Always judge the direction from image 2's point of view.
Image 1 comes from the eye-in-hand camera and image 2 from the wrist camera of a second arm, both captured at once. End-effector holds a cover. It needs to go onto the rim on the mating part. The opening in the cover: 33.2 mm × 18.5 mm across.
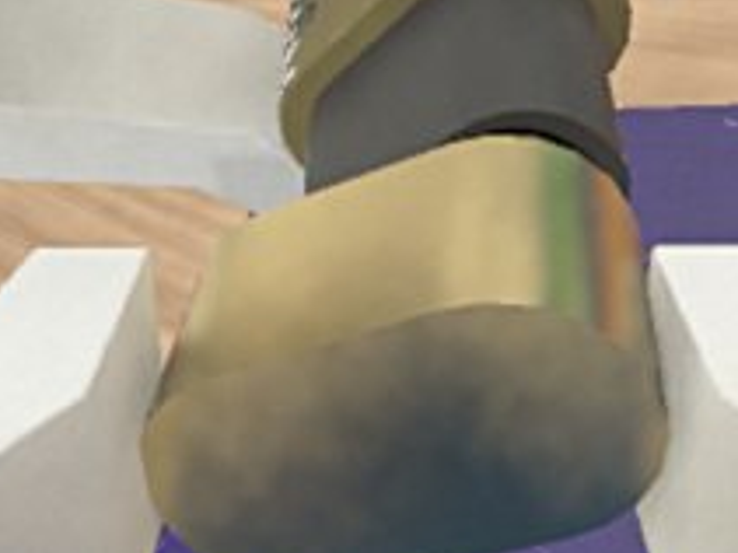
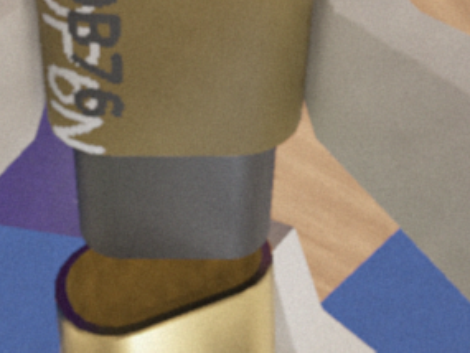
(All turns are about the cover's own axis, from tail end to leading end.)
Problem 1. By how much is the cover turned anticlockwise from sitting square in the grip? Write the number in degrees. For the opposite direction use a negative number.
-25.3

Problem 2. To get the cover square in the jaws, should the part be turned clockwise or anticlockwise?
Anticlockwise
